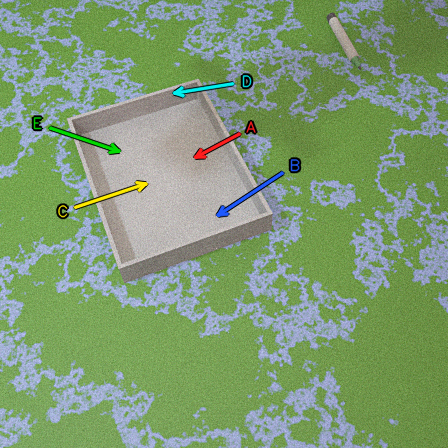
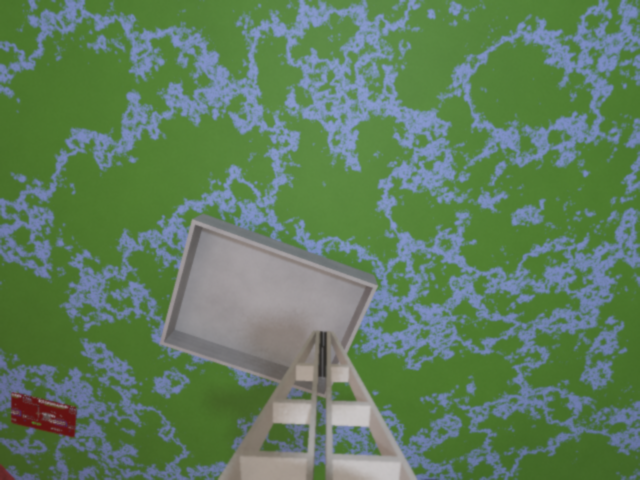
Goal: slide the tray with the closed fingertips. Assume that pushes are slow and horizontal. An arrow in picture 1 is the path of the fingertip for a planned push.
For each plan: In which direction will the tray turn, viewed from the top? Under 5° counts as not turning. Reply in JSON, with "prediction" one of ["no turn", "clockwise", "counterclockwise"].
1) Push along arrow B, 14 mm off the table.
{"prediction": "clockwise"}
